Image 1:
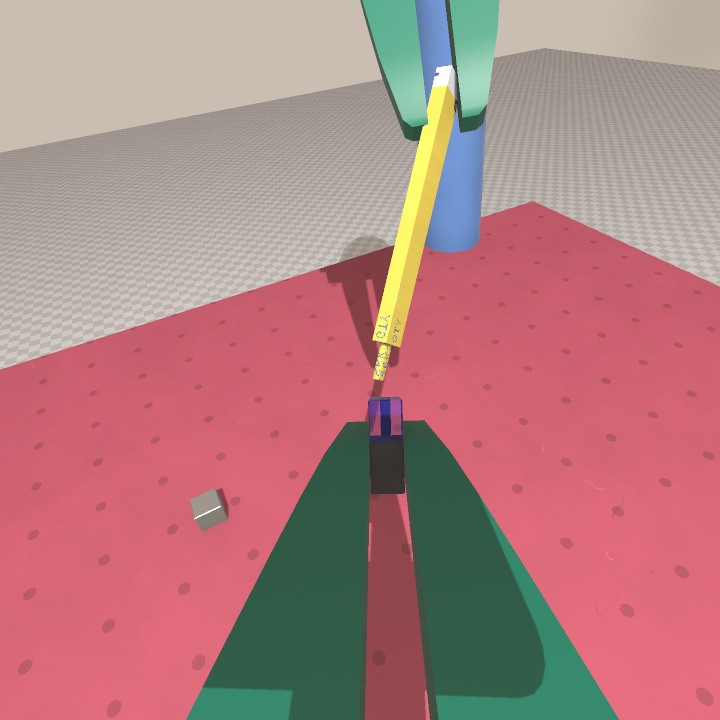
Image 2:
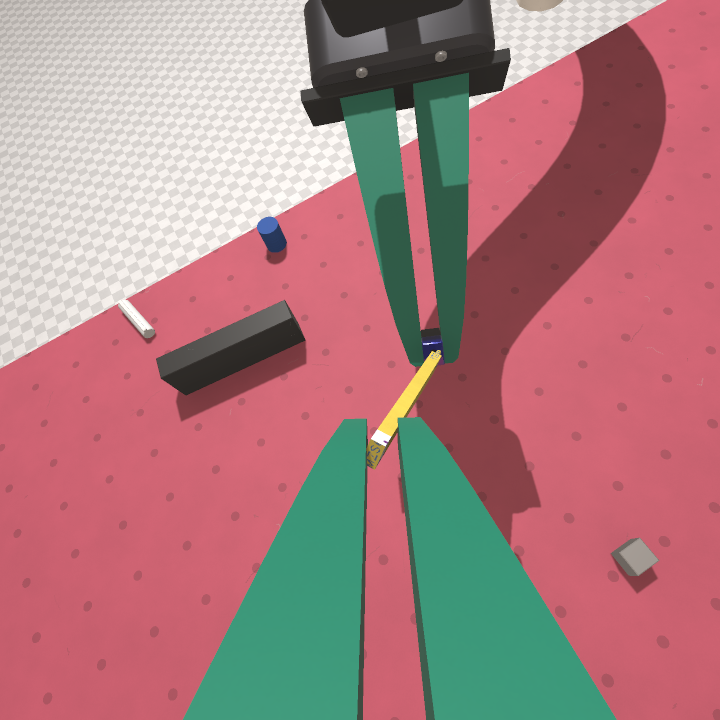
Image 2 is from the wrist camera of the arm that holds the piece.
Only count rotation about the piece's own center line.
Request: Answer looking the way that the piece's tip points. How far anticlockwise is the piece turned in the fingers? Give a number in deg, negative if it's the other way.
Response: -22.3
